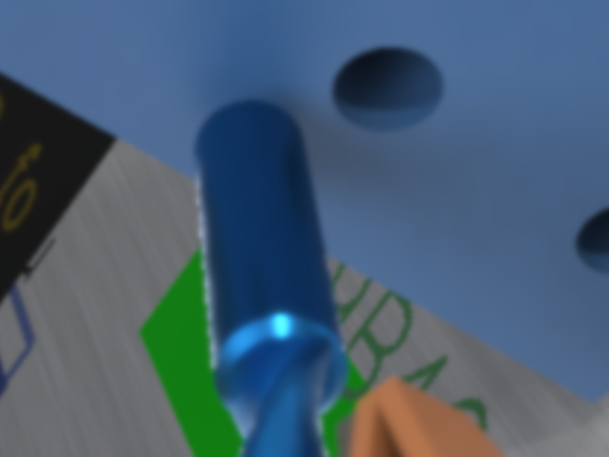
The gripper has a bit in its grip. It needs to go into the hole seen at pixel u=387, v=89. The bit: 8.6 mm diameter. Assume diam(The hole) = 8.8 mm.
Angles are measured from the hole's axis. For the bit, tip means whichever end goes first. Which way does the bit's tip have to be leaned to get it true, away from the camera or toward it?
Toward
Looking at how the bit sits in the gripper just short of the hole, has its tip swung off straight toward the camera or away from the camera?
Its tip has swung 14° away from the camera.
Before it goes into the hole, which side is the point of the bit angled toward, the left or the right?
It's angled toward the left.
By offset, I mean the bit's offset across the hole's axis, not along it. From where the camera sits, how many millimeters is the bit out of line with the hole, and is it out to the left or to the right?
11.1 mm, to the left
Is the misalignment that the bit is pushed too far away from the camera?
Yes
